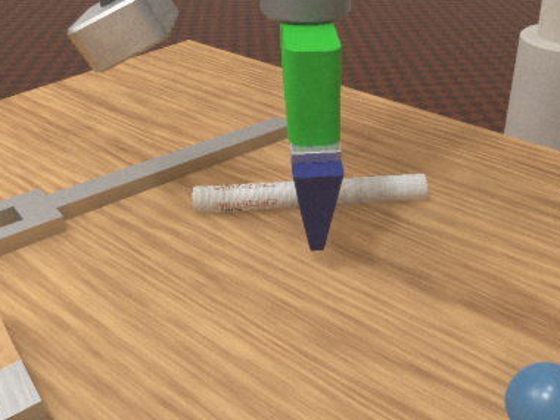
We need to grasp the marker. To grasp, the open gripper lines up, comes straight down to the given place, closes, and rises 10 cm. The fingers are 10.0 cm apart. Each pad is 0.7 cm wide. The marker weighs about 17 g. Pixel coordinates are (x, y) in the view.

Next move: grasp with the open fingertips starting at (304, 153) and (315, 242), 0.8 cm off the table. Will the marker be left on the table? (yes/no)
no
